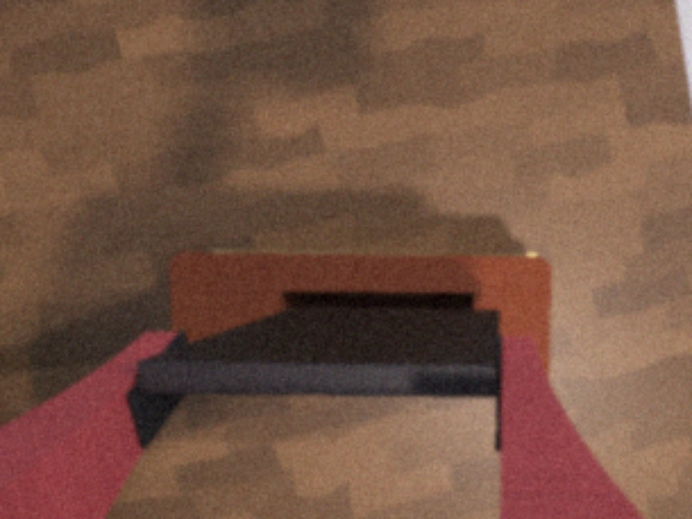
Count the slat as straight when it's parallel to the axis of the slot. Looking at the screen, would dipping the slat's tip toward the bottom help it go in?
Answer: Yes
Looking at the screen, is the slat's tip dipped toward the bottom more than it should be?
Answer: No
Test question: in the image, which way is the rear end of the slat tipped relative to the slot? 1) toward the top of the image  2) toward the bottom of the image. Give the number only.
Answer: 2
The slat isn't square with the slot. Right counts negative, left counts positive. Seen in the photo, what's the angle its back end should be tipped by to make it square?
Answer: -4.8°
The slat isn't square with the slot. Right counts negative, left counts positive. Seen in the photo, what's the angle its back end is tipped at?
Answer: 4.8°
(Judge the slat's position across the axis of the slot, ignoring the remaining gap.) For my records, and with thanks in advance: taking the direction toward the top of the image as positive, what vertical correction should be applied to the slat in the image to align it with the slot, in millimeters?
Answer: +2.2 mm
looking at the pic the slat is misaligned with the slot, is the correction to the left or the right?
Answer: to the left
